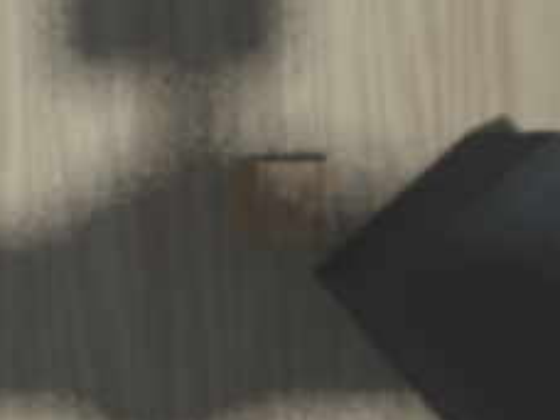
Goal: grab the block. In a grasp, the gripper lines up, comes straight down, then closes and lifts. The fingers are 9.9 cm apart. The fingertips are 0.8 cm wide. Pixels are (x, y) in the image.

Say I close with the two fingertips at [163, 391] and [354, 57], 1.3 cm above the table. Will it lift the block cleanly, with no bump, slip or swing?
Yes.
